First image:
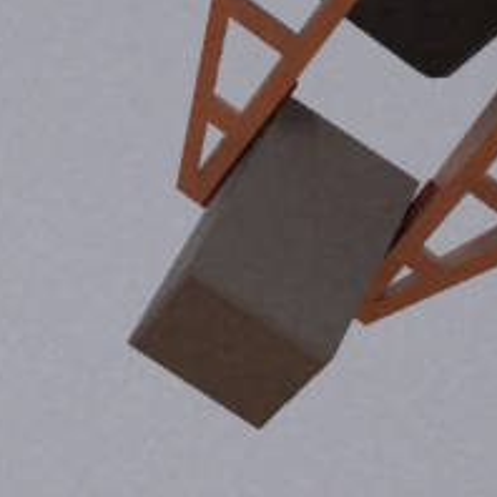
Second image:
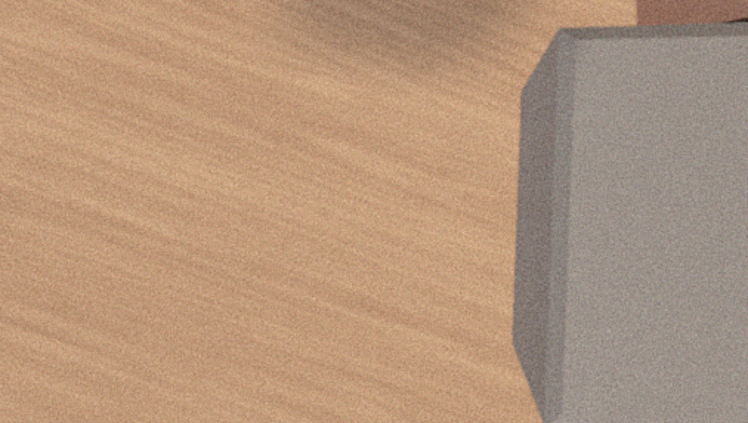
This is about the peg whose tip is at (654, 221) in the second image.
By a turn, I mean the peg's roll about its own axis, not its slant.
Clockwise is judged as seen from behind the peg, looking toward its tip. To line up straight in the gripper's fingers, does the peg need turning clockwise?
no
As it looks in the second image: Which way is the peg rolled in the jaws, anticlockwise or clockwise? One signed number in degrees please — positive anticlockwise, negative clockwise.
-2
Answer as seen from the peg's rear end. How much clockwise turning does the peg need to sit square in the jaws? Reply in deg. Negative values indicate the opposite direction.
-2
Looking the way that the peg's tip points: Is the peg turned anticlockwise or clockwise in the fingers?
clockwise
